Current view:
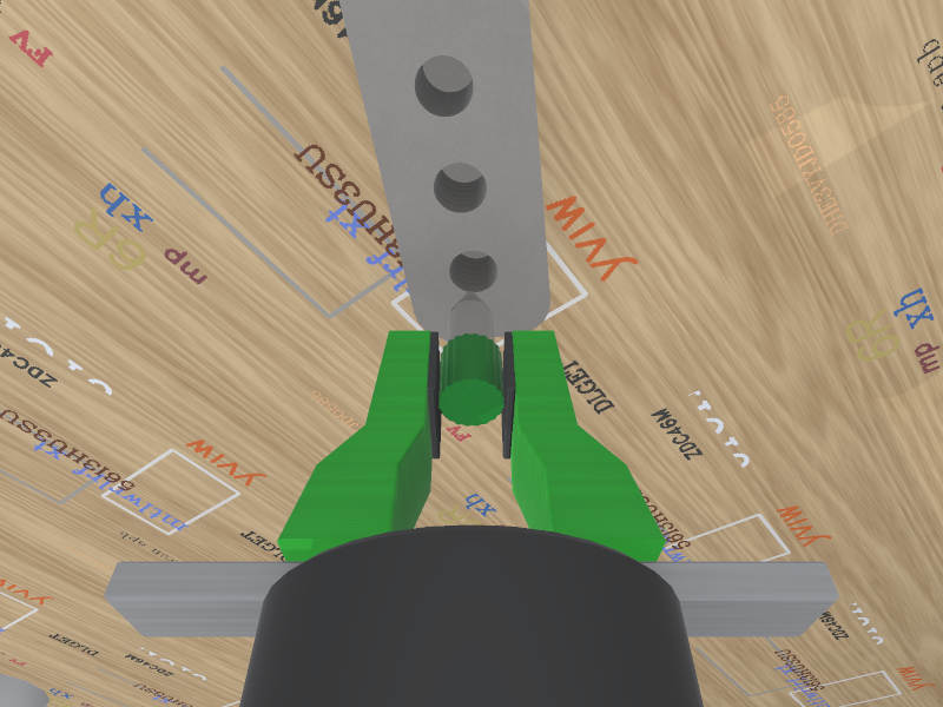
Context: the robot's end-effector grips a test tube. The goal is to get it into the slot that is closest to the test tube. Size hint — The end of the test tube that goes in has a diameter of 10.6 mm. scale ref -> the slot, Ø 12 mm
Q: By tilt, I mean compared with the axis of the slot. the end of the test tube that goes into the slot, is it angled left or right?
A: left

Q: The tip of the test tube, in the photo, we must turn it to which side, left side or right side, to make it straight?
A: right

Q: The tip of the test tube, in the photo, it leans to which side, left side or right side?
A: left

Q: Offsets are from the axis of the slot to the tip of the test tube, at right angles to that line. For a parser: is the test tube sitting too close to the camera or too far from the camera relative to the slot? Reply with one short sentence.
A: It is too far from the camera.

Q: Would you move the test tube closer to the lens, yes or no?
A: Yes

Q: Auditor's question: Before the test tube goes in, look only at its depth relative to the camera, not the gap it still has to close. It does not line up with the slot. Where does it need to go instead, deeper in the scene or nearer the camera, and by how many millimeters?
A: Nearer the camera, 4.1 mm
